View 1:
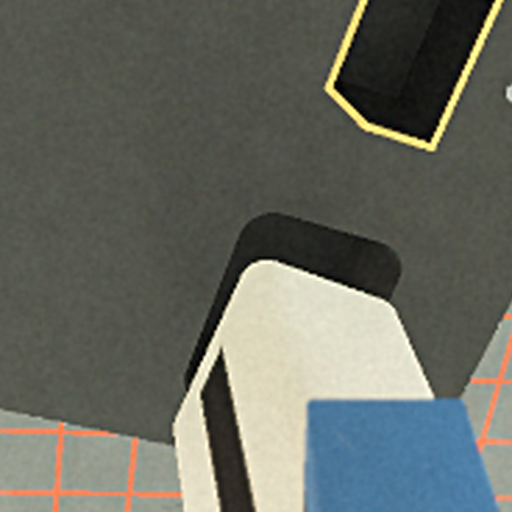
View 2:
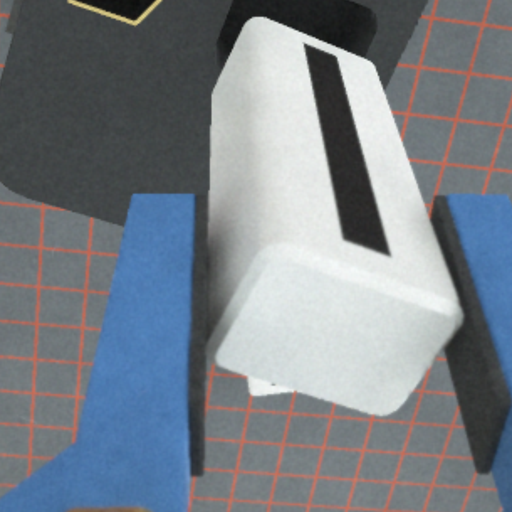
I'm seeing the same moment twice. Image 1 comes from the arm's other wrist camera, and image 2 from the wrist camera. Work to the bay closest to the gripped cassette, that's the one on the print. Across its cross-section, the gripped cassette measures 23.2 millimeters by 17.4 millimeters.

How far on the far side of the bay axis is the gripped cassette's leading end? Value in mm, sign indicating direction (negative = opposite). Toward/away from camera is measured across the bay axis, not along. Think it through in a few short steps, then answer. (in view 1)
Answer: View 1: leading end at x=281, y=370, bay at x=290, y=328
View 2: leading end at x=293, y=81, bay at x=295, y=40
Let g be the gap along the axis, d the offset away from view 1's camera, and s the offset to the right in view 1
s ≈ -2.6 mm
In view 1 it looks 3.7 mm out along the axis: 0.53 g + 0.85 d + 0.01 s = 3.7
In view 2 it looks -2.1 mm across the axis (right is positive): 1.0 d - 0.06 s = -2.1
Solving: g = 10.6 mm, d = -2.3 mm
So: -2.3
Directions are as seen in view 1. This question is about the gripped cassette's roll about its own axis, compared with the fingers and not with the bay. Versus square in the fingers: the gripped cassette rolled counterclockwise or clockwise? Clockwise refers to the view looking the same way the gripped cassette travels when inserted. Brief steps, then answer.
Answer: Across its leading end, its midline runs from x=215, y=348 to x=345, y=391
Square in the fingers, that would run from x=210, y=373 to x=352, y=366
So it's rolled about 23° clockwise
So: Clockwise
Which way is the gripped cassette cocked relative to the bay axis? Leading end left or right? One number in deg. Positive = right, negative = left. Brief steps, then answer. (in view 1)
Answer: Leading end at x=281, y=370
10 mm back along its center line: x=295, y=420
If it were straight, that would be at x=301, y=422
The difference has a component of 4.5 px left
At about 10.03 px/mm, that's 4.5 / 10.03 = 0.4 mm
Its tail end leans asin(0.4 / 10) = 2° that way, so its leading end points right
So: 2
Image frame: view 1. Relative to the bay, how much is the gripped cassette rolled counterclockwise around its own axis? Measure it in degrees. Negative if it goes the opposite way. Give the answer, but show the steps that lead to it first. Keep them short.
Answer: Across its leading end, its midline runs from x=215, y=348 to x=345, y=391
Matched to the bay, that would run from x=214, y=351 to x=347, y=388
So it's rolled about 3° clockwise
So: -3
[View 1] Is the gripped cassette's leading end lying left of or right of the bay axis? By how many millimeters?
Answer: Left, 2.6 mm
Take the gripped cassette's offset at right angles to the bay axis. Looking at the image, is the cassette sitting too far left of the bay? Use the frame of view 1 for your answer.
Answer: Yes
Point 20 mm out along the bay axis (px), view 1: x=330, y=425
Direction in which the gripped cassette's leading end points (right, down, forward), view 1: [-0.13, -0.58, 0.81]
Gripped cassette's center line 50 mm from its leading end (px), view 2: x=324, y=277
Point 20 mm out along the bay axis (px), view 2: x=307, y=85
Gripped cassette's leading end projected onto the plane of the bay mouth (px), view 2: x=287, y=57
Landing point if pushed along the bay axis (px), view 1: x=263, y=320
